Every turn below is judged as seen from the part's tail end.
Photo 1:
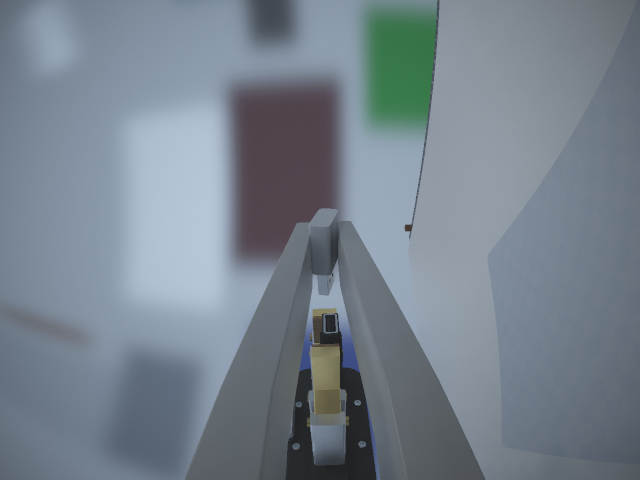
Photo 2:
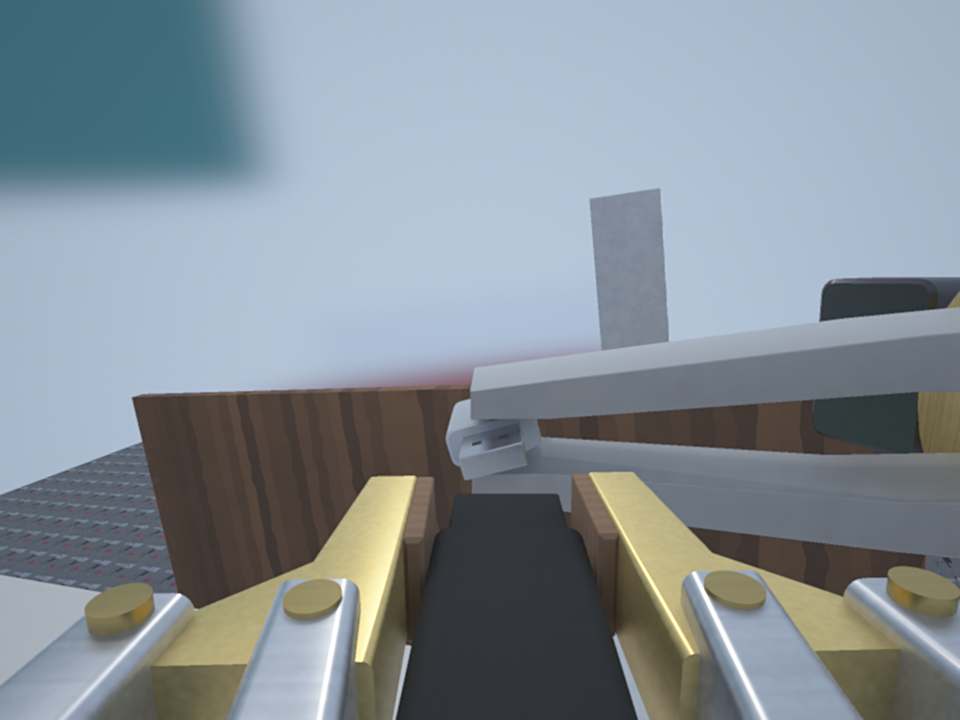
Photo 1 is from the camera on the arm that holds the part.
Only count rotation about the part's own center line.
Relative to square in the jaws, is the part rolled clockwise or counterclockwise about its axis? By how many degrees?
14.8 deg clockwise
